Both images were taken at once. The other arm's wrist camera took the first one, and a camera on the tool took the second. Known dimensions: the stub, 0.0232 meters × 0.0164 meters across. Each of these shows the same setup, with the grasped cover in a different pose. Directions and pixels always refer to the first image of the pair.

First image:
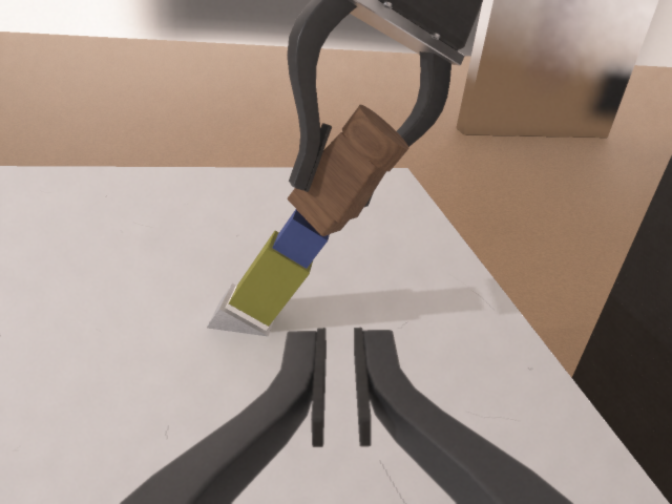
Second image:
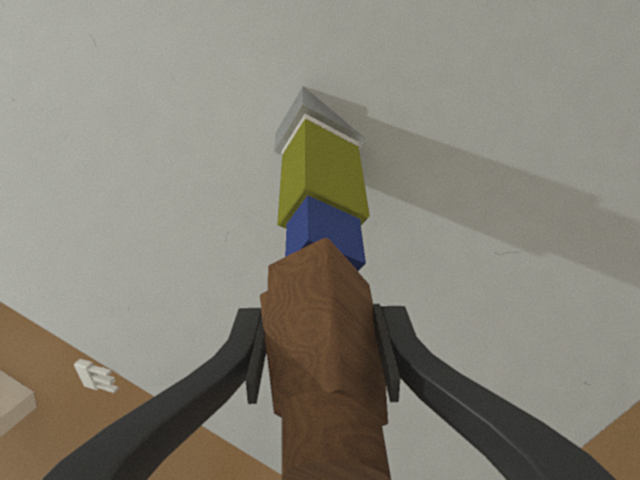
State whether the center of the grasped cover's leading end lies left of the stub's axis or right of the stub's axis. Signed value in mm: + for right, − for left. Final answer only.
-1.9

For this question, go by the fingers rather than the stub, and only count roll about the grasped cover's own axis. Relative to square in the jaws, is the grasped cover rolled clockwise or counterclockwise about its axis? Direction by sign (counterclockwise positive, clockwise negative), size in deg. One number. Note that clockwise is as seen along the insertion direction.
31

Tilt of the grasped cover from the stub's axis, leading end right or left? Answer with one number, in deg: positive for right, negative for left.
-2

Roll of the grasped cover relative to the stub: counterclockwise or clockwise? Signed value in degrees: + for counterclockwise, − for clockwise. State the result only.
-27

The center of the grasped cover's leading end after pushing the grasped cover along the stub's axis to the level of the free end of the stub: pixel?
(309, 221)

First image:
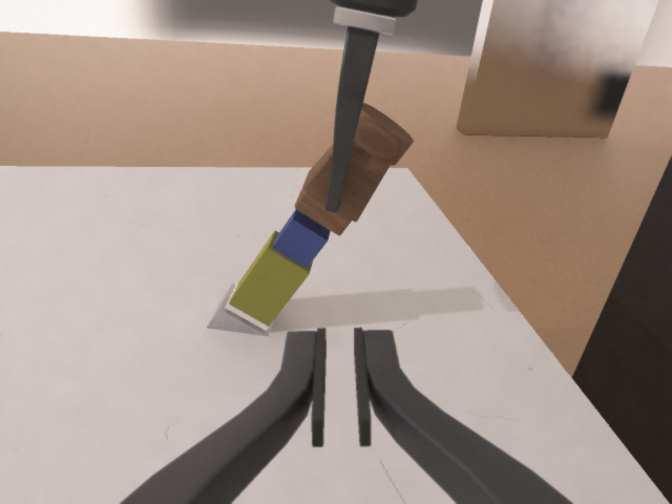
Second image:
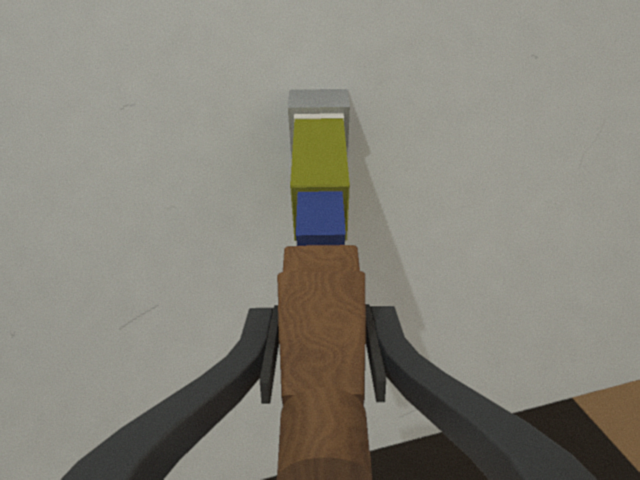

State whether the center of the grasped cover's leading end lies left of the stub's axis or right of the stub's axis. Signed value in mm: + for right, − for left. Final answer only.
0.0

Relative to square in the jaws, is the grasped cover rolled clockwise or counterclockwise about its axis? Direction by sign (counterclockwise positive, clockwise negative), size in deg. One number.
0

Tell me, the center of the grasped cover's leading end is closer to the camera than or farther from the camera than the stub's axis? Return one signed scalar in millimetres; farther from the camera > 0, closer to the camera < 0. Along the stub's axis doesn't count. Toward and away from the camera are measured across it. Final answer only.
0.0

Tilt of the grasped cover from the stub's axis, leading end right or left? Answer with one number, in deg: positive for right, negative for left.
0

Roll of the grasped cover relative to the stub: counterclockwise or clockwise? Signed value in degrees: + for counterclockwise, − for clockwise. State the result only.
0

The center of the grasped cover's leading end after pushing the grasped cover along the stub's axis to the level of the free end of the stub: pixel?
(312, 223)
